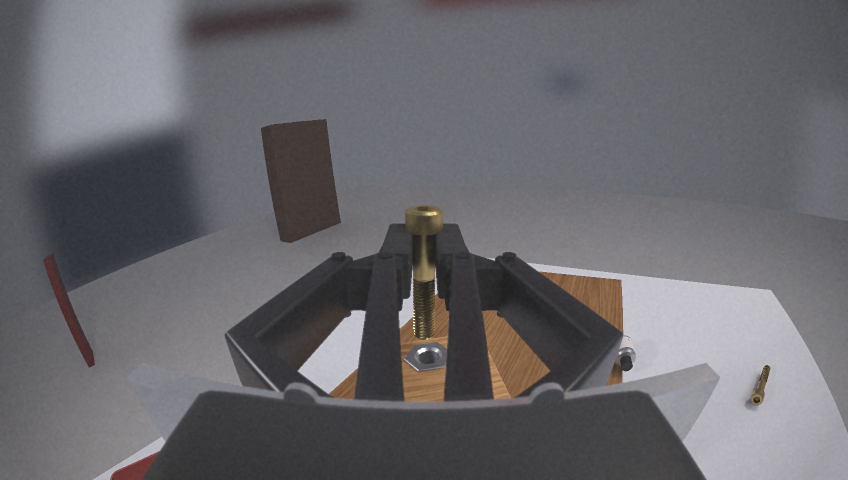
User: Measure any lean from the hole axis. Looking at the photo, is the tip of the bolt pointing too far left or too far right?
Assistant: It's pointing too far left.
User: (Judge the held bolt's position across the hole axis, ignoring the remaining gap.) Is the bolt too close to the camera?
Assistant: No.
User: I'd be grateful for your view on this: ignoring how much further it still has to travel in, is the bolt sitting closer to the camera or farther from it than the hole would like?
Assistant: farther
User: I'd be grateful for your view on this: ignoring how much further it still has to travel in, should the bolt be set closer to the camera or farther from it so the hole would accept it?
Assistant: closer
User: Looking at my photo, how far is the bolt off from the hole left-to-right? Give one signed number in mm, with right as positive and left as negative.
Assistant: -1 mm
